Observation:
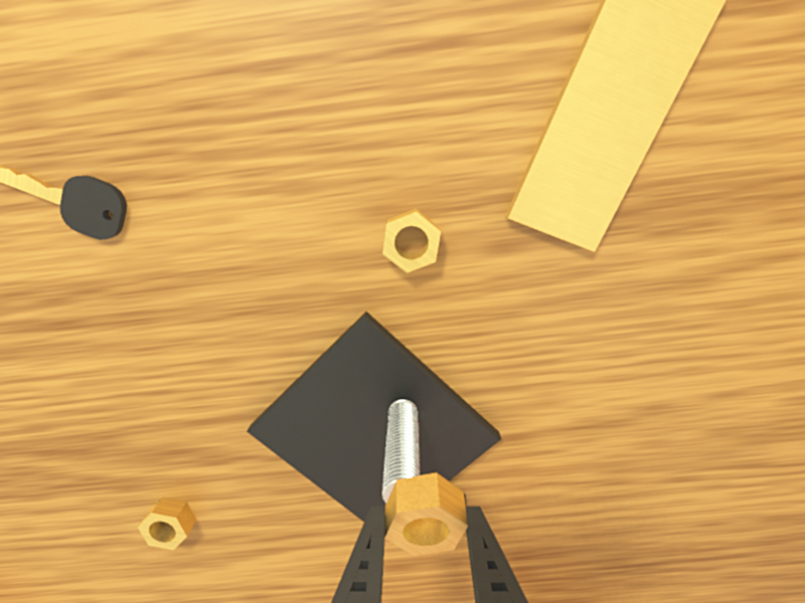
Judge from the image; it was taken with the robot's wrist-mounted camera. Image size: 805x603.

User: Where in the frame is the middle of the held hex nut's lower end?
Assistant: [424, 497]
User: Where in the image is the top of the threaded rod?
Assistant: [401, 495]
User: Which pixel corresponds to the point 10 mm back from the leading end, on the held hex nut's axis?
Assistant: [426, 531]
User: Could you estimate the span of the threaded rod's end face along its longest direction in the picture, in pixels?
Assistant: 37
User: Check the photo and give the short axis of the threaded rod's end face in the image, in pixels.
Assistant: 30
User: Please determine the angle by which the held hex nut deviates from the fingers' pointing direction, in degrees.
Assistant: 7
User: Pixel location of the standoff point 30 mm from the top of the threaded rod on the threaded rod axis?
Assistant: [399, 583]
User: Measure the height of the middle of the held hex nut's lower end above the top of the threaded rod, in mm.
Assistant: 11.5
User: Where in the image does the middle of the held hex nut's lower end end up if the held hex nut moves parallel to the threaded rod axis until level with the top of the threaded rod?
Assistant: [422, 470]
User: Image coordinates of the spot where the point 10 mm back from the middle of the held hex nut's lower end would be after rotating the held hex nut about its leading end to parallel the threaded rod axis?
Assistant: [425, 525]
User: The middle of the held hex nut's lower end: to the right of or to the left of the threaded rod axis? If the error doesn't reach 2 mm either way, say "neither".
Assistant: right
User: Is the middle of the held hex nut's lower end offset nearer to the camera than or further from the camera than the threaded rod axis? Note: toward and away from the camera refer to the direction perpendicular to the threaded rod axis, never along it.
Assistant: nearer
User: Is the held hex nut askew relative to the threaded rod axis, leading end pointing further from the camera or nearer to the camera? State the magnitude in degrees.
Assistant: 12° nearer
